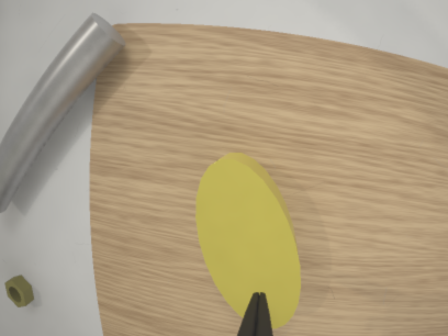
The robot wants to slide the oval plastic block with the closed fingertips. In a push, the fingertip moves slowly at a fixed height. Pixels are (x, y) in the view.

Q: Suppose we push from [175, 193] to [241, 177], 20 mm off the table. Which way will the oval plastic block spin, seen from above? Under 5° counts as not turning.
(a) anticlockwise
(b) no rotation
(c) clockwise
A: c
